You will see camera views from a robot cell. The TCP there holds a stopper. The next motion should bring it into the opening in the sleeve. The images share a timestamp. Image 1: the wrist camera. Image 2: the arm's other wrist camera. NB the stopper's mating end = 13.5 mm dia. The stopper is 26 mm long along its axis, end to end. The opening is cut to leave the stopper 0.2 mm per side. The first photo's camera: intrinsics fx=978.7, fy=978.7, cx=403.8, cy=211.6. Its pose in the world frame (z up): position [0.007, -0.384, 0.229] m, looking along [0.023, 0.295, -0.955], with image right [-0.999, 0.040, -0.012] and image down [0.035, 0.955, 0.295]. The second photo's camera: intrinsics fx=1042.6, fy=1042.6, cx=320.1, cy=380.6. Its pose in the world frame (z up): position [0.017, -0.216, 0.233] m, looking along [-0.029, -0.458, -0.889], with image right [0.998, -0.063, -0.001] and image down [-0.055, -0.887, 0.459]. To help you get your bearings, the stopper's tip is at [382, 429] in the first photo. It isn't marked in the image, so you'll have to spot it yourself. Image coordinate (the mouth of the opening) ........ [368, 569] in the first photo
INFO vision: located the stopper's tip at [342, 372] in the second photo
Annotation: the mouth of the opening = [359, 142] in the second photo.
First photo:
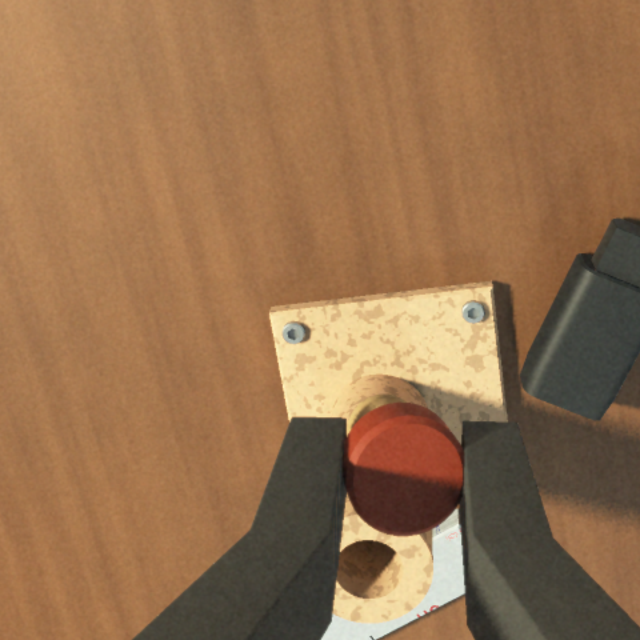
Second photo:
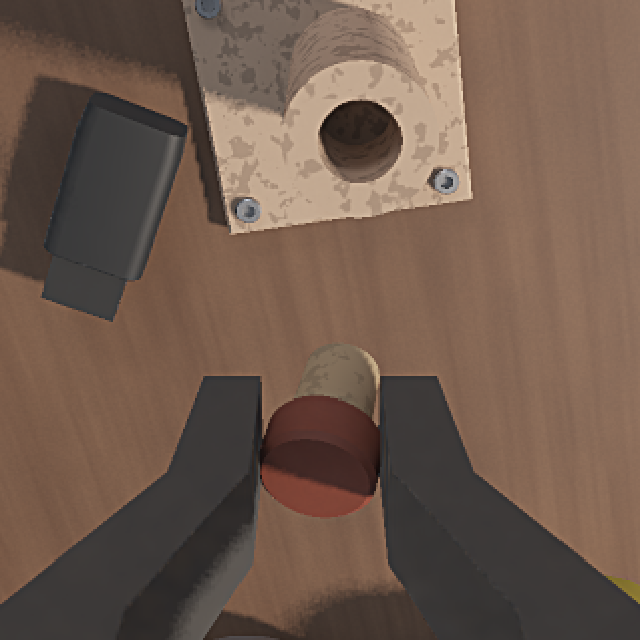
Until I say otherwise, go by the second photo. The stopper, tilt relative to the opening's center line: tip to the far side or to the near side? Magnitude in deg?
12° to the near side

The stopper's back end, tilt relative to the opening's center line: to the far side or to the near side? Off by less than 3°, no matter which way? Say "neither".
Far side

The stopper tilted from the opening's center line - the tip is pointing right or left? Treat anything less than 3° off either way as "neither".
Right

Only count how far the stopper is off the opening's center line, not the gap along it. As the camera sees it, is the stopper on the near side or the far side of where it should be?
the far side

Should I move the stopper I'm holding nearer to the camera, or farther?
I should move it nearer.
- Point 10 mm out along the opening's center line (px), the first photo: [366, 603]
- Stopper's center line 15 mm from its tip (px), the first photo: [396, 456]
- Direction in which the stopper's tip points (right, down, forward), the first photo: [-0.17, -0.07, 0.98]
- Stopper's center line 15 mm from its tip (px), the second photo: [327, 432]
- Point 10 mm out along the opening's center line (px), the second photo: [361, 158]
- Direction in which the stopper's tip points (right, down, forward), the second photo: [0.18, -0.64, 0.75]
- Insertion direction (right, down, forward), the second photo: [0.00, -0.46, 0.89]
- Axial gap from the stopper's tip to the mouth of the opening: 9.8 mm
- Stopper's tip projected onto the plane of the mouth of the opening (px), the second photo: [341, 347]
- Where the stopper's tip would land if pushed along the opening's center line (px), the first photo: [384, 402]
